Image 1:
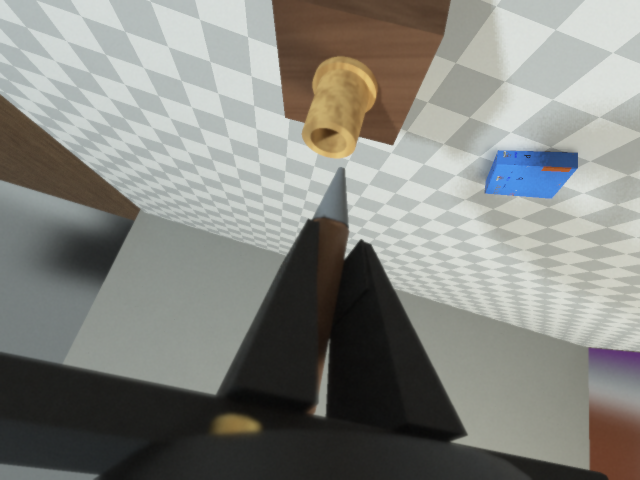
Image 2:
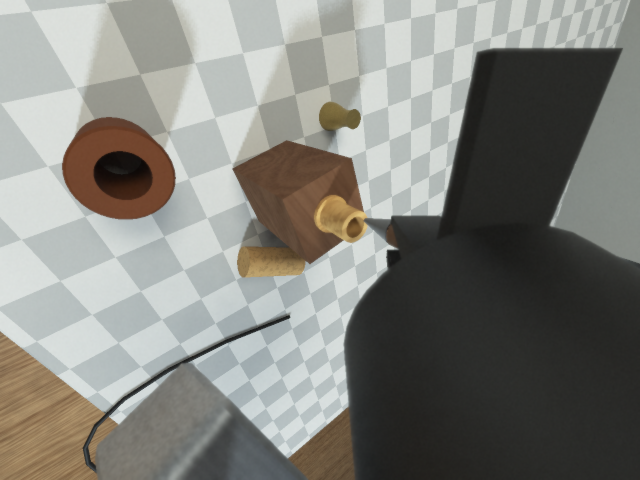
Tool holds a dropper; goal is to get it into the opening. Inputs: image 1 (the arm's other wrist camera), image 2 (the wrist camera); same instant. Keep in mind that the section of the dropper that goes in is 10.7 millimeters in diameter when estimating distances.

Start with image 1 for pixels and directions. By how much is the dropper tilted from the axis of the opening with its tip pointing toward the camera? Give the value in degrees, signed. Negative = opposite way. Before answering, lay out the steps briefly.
Tip at (341, 169)
30 mm back along its center line: (321, 267)
If it were straight, that would be at (314, 265)
The difference has a component of 0.2 px away from the camera
At about 0.8 px/mm, that's 0.2 / 0.8 = 0.2 mm
Its tail end leans asin(0.2 / 30) = 0° that way
=> 0
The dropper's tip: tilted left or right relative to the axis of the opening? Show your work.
Tip at (341, 169)
30 mm back along its center line: (321, 267)
If it were straight, that would be at (314, 265)
The difference has a component of 7.2 px right
At about 3.77 px/mm, that's 7.2 / 3.77 = 1.9 mm
Its tail end leans asin(1.9 / 30) = 4° that way, so its tip points left
=> Left
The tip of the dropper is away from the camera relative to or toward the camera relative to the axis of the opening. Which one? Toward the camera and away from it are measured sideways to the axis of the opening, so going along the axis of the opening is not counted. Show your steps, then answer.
Image 1: tip at (341, 169), opening at (328, 141)
Image 2: tip at (365, 220), opening at (355, 227)
Let g be the gap along the axis, d the offset away from image 1's camera, and s the offset to the right in image 1
s ≈ 6.1 mm
In image 1 it looks 6.2 mm out along the axis: 0.81 g + 0.58 d - 0.02 s = 6.2
In image 2 it looks -5.1 mm across the axis (down is positive): -0.76 d - 0.65 s = -5.1
Solving: g = 6.7 mm, d = 1.5 mm
=> Away
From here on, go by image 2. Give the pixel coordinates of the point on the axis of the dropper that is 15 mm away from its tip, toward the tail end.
(389, 230)
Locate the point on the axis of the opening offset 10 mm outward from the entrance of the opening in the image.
(369, 234)
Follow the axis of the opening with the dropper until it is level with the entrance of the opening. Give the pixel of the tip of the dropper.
(355, 215)
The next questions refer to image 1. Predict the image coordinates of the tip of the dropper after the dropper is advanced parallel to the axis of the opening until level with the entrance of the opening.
(347, 150)
